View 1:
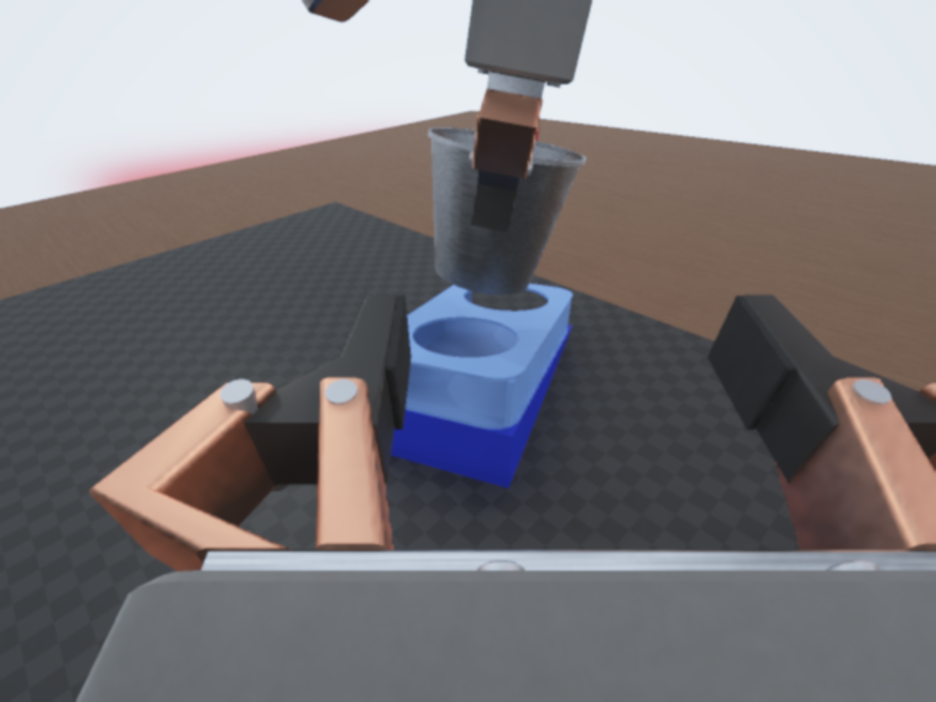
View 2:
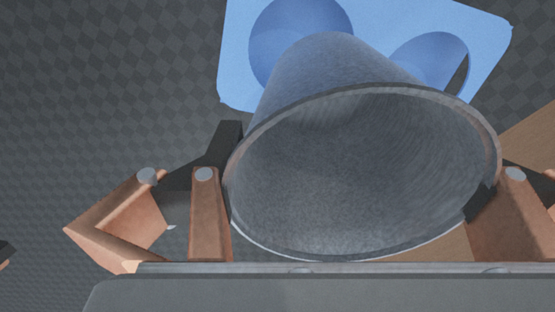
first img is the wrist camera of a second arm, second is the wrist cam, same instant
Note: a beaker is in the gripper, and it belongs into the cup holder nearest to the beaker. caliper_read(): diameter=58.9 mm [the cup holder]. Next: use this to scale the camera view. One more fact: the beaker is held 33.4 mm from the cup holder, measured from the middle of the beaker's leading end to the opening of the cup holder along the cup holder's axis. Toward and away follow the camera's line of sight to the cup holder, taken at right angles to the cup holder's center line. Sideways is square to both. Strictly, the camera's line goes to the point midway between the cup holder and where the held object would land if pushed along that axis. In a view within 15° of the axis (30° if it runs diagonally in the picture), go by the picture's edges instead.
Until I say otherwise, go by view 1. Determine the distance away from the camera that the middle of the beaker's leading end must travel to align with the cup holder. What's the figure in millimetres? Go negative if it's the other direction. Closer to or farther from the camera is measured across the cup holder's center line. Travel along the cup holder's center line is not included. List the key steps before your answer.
View 1: leading end at [482, 274], cup holder at [465, 335]
View 2: leading end at [324, 88], cup holder at [301, 52]
Let g be the gap along the axis, d the offset away from view 1's camera, and s the offset to the right in view 1
s ≈ 7.9 mm
In view 1 it looks 32.8 mm out along the axis: 0.92 g + 0.38 d - 0.01 s = 32.8
In view 2 it looks 0.7 mm across the axis (right is positive): 0.88 d - 0.47 s = 0.7
Solving: g = 33.7 mm, d = 5.0 mm
So: -5.0

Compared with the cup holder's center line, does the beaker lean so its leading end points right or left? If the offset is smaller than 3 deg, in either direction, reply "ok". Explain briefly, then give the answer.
Leading end at [482, 274]
20 mm back along its center line: [489, 238]
If it were straight, that would be at [484, 237]
The difference has a component of 4.9 px right
At about 1.93 px/mm, that's 4.9 / 1.93 = 2.5 mm
Its rear end leans asin(2.5 / 20) = 7° that way, so its leading end points left
So: Left

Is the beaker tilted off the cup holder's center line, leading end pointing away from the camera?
Yes

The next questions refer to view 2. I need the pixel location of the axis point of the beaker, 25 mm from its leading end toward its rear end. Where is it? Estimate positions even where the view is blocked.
[331, 119]

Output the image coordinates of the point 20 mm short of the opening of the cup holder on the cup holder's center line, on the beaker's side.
[308, 63]

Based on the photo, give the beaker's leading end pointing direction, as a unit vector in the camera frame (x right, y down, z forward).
[0.00, -0.68, 0.73]

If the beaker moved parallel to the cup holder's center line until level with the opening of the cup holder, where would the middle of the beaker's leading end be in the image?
[311, 66]

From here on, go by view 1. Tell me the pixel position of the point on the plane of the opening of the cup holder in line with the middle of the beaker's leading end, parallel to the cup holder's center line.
[479, 332]
